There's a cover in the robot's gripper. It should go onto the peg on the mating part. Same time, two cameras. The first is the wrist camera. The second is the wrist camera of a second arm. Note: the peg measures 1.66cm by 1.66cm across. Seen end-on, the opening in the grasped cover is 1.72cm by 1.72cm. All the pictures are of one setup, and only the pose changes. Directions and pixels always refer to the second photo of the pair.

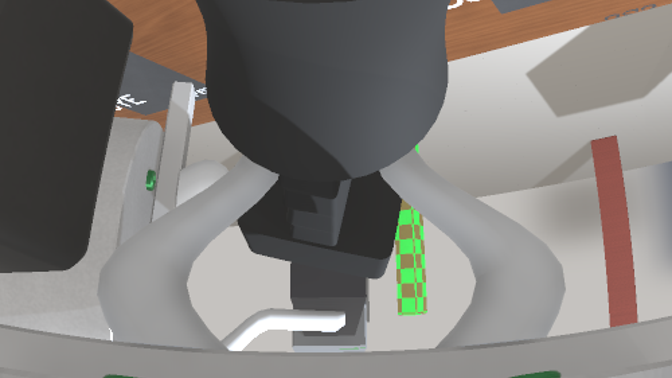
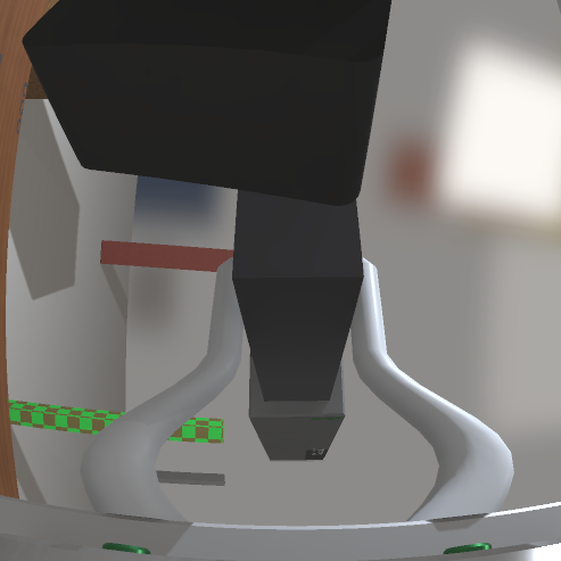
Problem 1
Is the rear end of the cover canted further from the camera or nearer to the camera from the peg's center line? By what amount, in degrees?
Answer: 0 deg

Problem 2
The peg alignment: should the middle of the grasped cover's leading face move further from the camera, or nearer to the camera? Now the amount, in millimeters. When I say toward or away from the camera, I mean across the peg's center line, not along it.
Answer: 0.7 mm nearer

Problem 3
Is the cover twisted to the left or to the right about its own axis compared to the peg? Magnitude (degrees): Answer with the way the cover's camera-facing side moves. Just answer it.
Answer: 13 deg left

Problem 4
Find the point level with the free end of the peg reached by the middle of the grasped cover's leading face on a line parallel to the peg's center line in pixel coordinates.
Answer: (258, 220)

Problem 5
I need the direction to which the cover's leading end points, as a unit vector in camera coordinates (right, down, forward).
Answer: [0.00, 0.46, 0.89]

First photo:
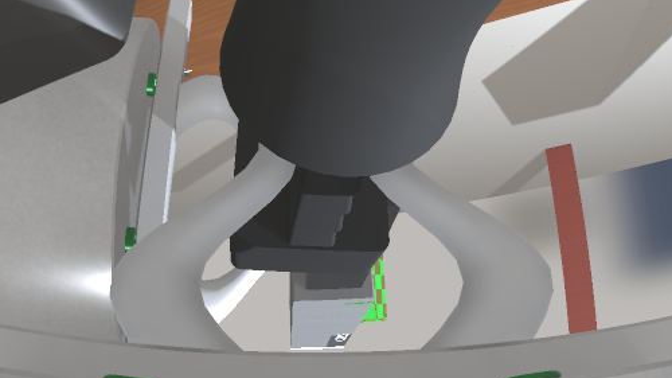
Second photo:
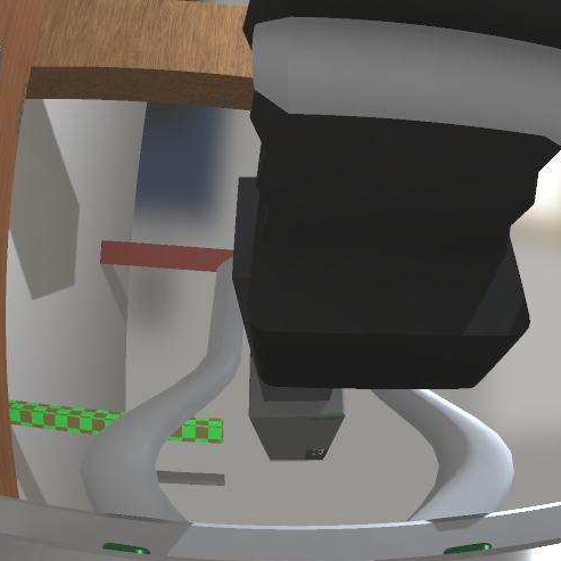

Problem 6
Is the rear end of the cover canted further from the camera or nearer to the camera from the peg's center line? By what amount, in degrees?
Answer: 4 deg further

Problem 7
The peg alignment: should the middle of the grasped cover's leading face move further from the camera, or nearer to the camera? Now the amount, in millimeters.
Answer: 9.4 mm further

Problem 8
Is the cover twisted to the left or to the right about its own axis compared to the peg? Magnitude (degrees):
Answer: 3 deg left

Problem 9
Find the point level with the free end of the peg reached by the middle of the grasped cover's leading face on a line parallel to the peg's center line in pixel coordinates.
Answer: (368, 294)

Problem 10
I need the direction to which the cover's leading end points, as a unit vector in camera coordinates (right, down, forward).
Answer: [0.00, 0.53, 0.85]

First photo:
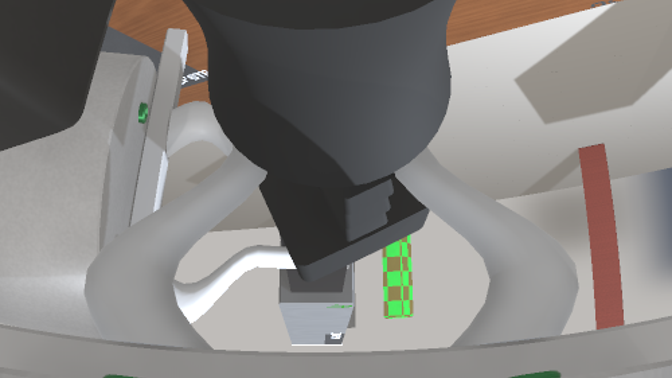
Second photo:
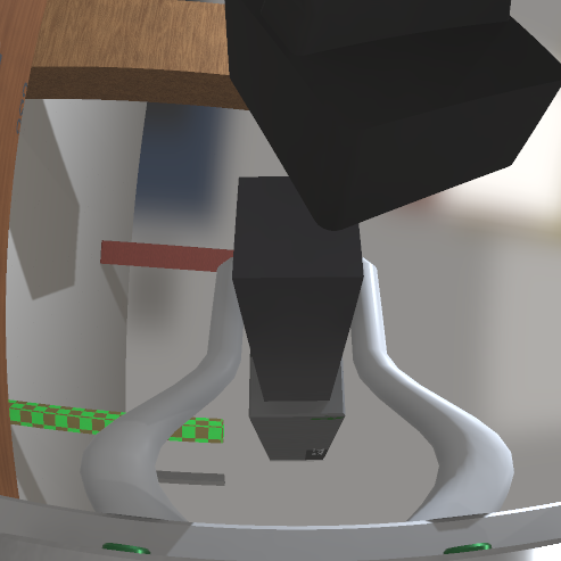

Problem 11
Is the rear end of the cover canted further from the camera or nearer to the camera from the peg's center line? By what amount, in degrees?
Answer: 3 deg nearer

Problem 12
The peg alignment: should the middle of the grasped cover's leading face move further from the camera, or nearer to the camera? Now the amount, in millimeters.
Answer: 5.0 mm nearer

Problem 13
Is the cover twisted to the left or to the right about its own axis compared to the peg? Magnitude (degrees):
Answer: 25 deg right

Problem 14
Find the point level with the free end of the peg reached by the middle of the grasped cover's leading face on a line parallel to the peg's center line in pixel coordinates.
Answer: (356, 199)

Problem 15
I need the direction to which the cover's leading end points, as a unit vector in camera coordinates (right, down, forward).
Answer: [-0.05, 0.41, 0.91]

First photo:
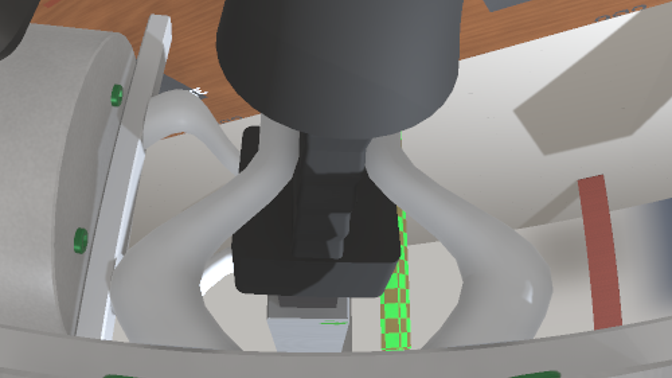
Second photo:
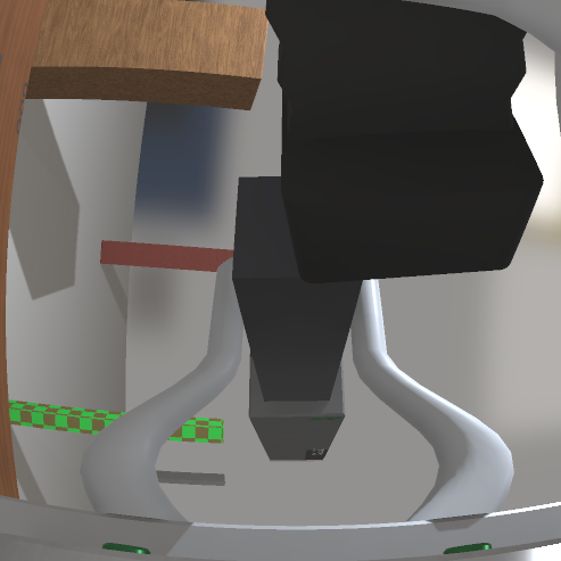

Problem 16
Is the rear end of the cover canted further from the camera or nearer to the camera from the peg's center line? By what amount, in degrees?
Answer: 3 deg further

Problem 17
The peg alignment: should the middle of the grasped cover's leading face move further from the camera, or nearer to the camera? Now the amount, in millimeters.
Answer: 3.3 mm nearer

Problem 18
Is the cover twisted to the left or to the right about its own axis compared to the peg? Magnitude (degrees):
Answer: 0 deg

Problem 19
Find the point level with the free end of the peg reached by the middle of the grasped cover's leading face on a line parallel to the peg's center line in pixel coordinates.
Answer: (389, 217)

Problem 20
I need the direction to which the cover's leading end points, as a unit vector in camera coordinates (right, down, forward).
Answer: [0.12, 0.52, 0.85]

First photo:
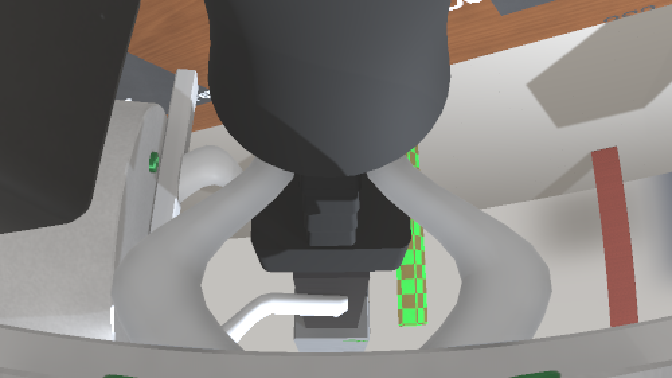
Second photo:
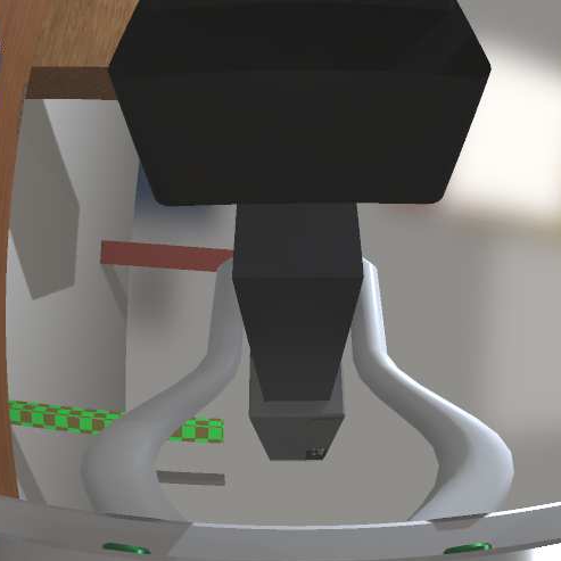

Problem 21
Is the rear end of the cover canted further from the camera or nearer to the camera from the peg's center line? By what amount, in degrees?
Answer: 0 deg

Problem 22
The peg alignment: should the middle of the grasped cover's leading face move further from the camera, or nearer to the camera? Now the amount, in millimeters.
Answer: 0.0 mm

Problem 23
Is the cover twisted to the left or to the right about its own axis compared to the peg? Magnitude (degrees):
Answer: 0 deg

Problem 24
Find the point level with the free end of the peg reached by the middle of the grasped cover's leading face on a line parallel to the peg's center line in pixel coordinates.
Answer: (297, 223)

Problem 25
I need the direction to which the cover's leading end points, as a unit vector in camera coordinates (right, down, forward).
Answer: [0.00, 0.46, 0.89]

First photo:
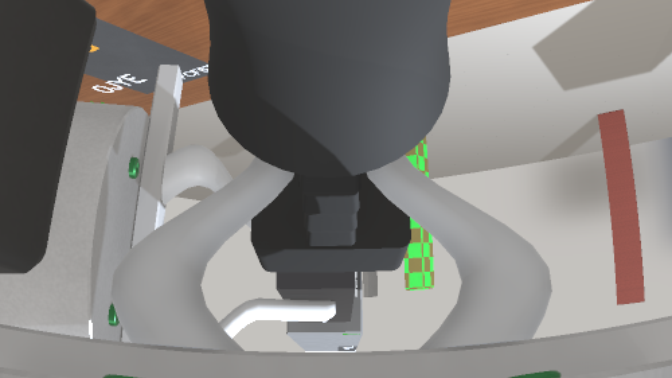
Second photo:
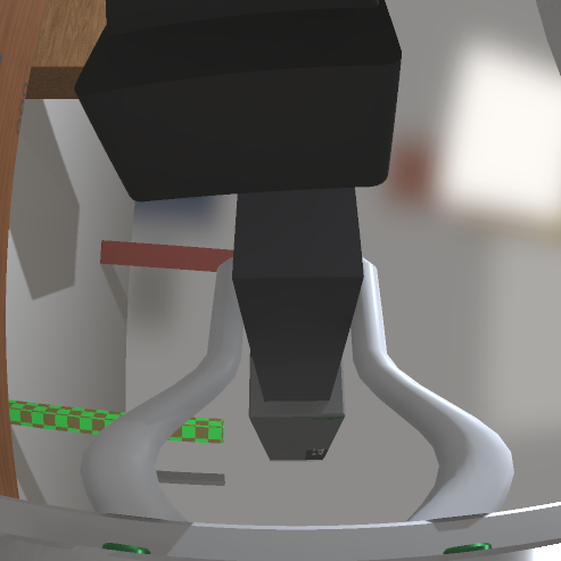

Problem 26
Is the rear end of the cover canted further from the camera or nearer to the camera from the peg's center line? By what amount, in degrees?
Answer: 1 deg further

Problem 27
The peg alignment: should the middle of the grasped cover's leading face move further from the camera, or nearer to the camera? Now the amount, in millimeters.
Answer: 3.8 mm nearer

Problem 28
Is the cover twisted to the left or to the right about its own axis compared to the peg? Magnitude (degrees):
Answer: 0 deg

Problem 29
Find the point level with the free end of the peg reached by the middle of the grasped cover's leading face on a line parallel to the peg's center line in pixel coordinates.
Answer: (266, 202)

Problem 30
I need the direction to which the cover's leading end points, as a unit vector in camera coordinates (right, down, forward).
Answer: [0.07, 0.47, 0.88]
